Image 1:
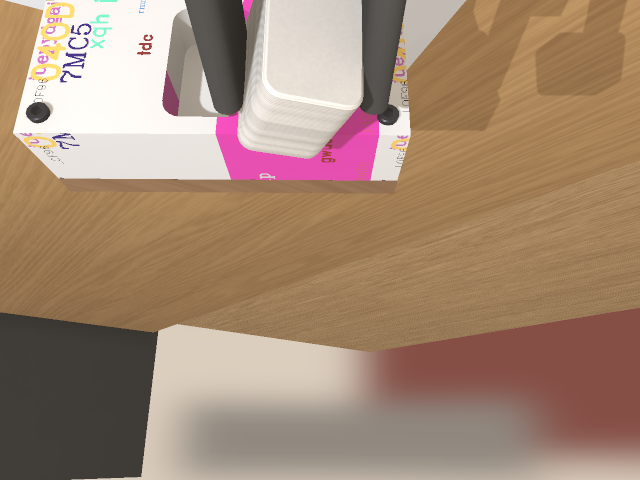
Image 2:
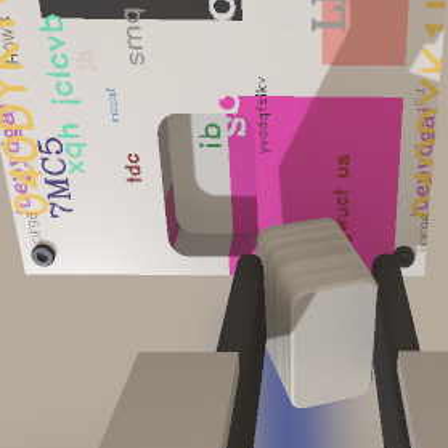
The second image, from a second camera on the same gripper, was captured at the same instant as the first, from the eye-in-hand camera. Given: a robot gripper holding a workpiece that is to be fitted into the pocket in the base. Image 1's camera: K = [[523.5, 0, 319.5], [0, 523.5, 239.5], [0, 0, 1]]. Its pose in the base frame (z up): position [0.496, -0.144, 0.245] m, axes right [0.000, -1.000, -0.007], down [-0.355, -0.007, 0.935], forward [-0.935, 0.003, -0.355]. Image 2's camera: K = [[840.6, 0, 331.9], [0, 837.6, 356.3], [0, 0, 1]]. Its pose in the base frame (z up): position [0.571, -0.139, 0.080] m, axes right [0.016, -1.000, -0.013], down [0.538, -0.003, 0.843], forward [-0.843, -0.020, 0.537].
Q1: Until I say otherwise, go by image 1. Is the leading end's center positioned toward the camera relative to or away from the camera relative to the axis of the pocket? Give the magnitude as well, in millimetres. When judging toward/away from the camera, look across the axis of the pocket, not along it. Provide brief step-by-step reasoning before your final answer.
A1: Image 1: leading end at (281, 89), pocket at (209, 59)
Image 2: leading end at (297, 280), pocket at (209, 188)
Let g be the gap along the axis, d the offset away from image 1's camera, and s the offset to the right in image 1
s ≈ 15.8 mm
In image 1 it looks -9.9 mm out along the axis: 0.66 g + 0.75 d - 0.06 s = -9.9
In image 2 it looks 14.1 mm out along the axis: 0.38 g - 0.79 d - 0.49 s = 14.1
Solving: g = 11.5 mm, d = -22.1 mm
So: 22.1 mm toward
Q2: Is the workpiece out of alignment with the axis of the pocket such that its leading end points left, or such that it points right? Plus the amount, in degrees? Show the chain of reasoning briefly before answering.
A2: Leading end at (281, 89)
20 mm back along its center line: (307, 40)
If it were straight, that would be at (274, 24)
The difference has a component of 28.9 px right
At about 5.14 px/mm, that's 28.9 / 5.14 = 5.6 mm
Its rear end leans asin(5.6 / 20) = 16° that way, so its leading end points left
So: 16° left
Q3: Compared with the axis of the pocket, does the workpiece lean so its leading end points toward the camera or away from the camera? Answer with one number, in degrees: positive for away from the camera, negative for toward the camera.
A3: 12
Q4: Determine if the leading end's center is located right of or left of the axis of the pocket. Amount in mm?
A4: 15.8 mm right
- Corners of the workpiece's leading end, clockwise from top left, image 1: (246, 21), (319, 37), (316, 158), (239, 147)
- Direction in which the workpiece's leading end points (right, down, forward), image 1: [-0.32, 0.21, 0.92]
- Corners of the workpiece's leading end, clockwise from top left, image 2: (258, 229), (335, 217), (331, 326), (262, 339)
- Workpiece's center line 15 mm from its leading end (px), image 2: (317, 317)
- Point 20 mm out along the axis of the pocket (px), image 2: (199, 223)
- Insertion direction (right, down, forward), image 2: [-0.02, -0.54, 0.84]
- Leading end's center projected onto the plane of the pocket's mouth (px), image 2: (298, 258)
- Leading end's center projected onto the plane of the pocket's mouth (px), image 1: (284, 118)
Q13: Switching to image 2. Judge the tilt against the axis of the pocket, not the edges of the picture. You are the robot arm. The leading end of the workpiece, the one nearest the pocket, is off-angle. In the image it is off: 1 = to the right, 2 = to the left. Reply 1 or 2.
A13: 2
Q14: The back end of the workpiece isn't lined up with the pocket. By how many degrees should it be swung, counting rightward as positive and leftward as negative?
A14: -20°
